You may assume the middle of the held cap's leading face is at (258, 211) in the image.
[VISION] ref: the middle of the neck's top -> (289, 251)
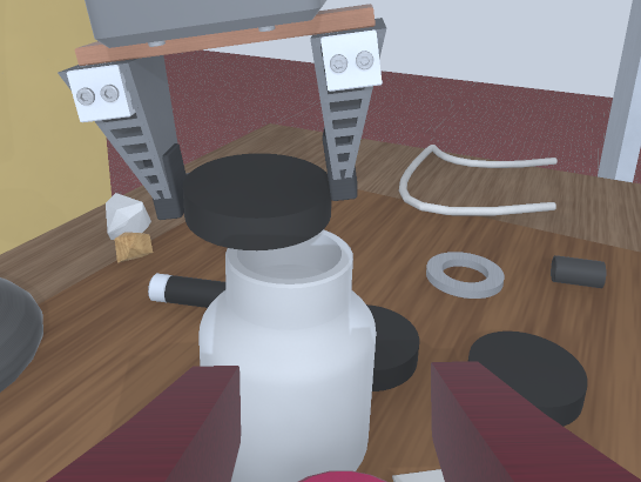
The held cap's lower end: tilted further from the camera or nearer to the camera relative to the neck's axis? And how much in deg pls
4° further
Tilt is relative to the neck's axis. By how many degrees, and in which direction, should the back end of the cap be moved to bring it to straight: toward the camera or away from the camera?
4°, away from the camera
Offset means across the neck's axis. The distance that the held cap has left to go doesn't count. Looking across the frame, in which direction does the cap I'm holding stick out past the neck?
To the left.
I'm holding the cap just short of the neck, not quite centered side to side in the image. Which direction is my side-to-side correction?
Rightward.
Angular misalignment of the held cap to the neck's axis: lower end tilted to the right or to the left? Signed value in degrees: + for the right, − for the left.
0
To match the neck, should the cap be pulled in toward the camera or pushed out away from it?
Pulled in
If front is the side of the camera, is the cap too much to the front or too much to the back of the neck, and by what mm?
Too much to the back, 2 mm.
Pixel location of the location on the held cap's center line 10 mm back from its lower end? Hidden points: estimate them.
(258, 187)
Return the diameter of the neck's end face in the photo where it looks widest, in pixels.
122
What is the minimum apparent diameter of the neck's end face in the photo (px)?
59
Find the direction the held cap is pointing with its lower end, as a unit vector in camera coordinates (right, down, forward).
[-0.04, 0.92, 0.39]
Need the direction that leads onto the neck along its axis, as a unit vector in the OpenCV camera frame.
[-0.04, 0.94, 0.33]
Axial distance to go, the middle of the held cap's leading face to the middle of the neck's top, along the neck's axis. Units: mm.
16 mm
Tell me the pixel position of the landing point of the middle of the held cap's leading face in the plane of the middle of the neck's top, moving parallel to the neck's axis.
(259, 249)
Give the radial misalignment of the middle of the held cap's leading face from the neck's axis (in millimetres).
12
